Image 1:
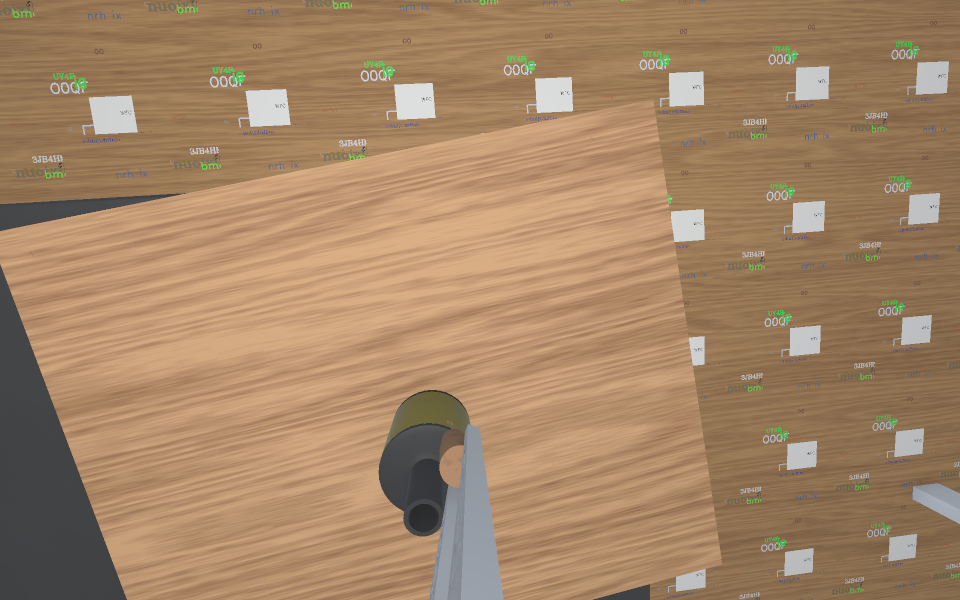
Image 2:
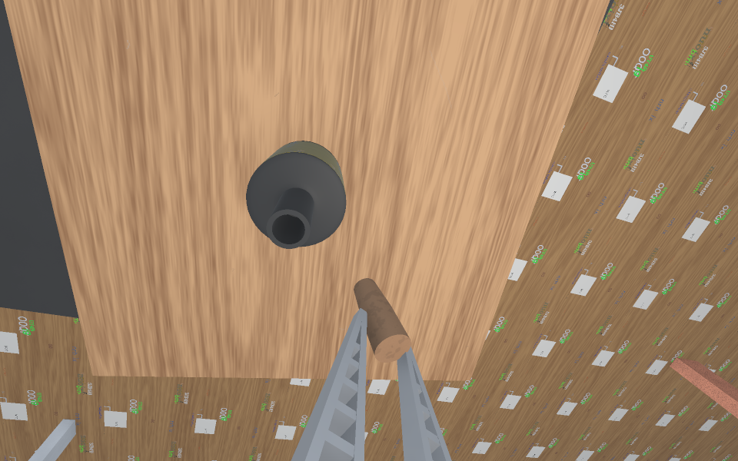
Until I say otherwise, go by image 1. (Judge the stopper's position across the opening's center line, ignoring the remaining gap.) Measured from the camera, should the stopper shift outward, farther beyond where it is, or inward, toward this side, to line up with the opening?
Outward
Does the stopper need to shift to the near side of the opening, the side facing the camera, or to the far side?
far
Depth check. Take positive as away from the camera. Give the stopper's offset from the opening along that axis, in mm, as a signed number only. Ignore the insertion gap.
-42.4
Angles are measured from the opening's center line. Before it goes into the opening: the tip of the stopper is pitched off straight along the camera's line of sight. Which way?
Away from the lens
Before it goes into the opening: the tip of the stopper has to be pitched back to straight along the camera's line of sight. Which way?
Toward the lens
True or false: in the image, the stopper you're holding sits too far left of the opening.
False
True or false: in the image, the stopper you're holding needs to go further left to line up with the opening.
True
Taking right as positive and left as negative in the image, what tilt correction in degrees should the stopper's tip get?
2.1°
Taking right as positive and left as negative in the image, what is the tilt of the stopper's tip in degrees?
-2.1°
